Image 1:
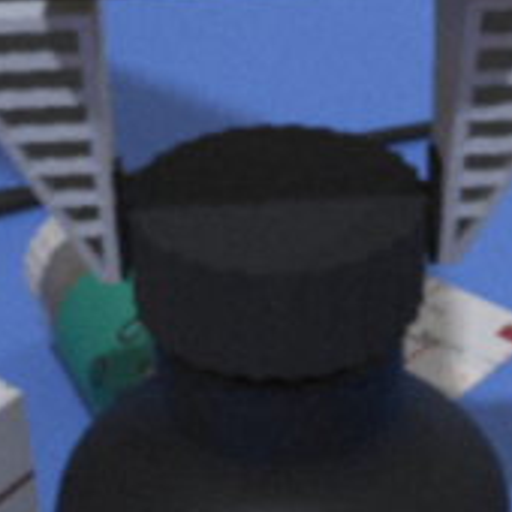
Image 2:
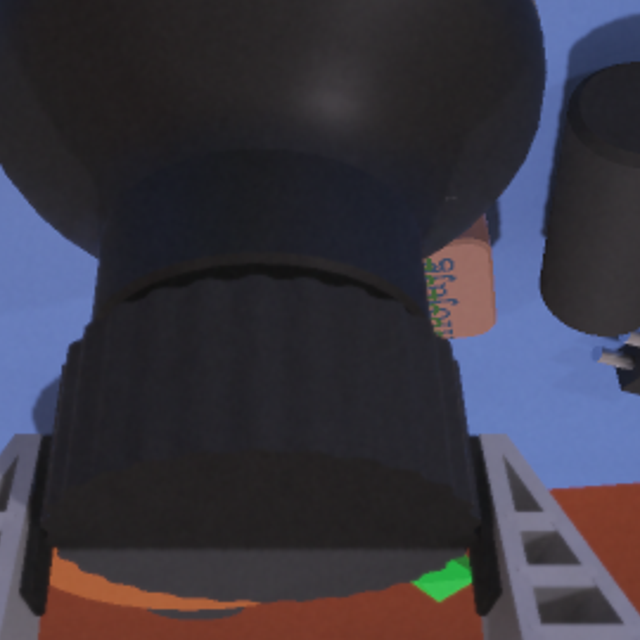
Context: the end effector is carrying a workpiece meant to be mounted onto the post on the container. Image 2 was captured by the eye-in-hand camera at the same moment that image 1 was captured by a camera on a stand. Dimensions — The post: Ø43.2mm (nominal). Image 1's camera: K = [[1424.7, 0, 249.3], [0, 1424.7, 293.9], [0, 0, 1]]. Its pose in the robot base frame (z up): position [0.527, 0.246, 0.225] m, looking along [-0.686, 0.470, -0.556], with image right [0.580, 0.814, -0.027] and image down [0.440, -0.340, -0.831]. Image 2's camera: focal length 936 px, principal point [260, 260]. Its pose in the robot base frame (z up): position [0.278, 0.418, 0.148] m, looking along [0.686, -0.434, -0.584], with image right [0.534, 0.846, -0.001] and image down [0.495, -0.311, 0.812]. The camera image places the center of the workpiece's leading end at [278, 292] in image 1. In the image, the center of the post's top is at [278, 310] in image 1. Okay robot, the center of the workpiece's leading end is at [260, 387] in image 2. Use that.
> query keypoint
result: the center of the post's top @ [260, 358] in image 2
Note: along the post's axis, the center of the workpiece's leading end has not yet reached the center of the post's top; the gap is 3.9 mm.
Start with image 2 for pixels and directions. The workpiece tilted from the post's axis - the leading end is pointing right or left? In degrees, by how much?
0 degrees
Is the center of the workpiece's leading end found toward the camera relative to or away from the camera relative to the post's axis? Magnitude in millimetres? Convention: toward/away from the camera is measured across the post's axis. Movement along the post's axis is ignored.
0.3 mm away
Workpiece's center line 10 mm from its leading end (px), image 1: [277, 241]
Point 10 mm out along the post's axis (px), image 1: [277, 260]
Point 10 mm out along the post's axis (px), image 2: [260, 431]
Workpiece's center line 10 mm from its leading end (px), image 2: [260, 462]
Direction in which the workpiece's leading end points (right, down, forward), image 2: [0.00, -0.81, 0.59]
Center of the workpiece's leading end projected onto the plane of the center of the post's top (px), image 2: [260, 359]
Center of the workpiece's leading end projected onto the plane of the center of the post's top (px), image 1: [278, 311]
